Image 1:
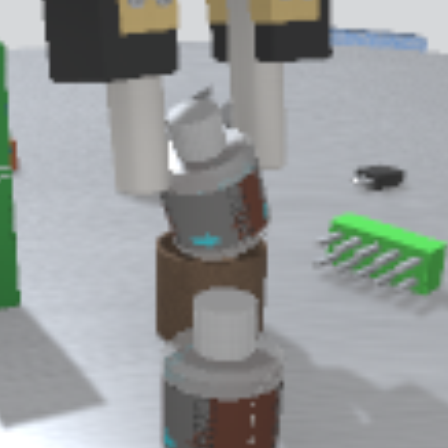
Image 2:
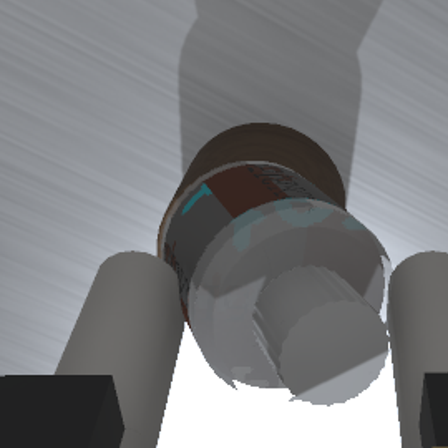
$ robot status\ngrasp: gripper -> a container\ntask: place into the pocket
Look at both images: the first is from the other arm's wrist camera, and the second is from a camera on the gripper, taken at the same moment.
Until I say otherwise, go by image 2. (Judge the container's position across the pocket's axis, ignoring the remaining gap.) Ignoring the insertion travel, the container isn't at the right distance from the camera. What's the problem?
It's too close to the camera.

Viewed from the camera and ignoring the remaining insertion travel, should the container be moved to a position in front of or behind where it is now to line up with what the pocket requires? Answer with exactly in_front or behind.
behind

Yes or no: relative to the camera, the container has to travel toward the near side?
No

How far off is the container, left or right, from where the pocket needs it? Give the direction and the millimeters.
1.6 mm left

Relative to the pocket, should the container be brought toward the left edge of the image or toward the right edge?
It should be brought toward the right edge.

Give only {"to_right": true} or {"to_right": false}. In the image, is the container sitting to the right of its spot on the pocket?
{"to_right": false}

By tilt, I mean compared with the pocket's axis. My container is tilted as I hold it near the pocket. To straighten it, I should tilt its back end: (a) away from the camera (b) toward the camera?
a

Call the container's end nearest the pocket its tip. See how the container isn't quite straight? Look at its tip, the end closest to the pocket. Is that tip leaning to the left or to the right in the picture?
Left

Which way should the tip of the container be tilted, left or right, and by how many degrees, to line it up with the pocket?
Right, 19 degrees
